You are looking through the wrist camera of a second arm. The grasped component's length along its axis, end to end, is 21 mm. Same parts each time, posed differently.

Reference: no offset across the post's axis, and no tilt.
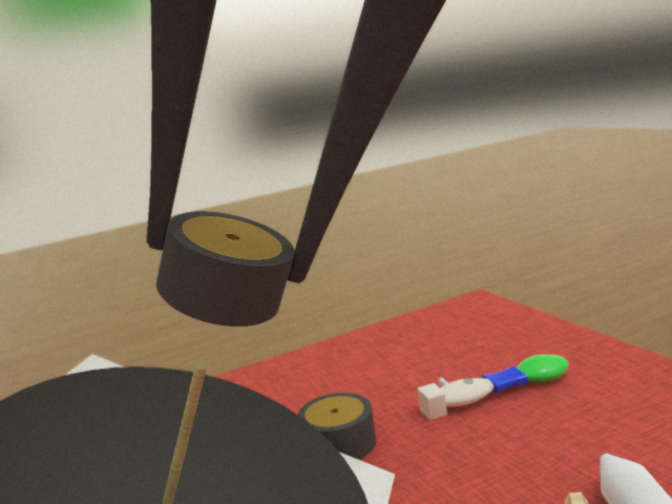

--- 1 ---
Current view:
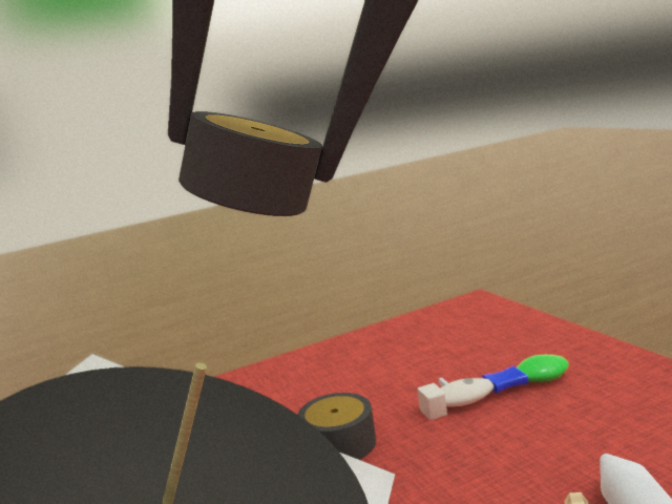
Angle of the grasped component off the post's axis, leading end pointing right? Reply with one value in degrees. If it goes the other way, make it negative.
1
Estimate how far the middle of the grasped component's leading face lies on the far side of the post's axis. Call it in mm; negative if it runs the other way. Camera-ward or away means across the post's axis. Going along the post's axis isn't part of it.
2.4
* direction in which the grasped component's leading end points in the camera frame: [-0.25, 0.93, 0.28]

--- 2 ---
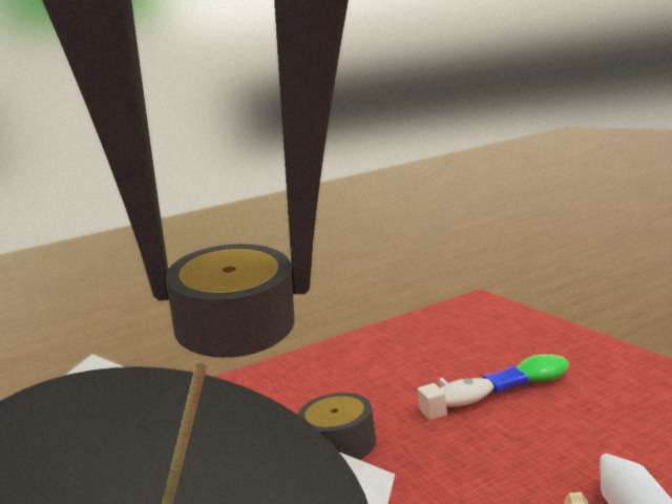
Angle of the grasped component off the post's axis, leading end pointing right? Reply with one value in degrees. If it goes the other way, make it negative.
18
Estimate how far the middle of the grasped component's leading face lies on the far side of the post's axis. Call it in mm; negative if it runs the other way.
2.9
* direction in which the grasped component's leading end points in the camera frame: [0.03, 0.91, 0.42]
